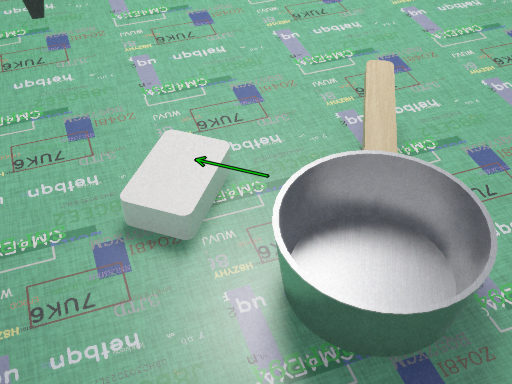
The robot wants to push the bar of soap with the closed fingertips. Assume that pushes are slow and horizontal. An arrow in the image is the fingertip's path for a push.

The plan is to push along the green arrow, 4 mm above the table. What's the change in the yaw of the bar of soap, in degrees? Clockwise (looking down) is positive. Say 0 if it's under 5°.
-32

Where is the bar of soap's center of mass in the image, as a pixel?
(178, 181)
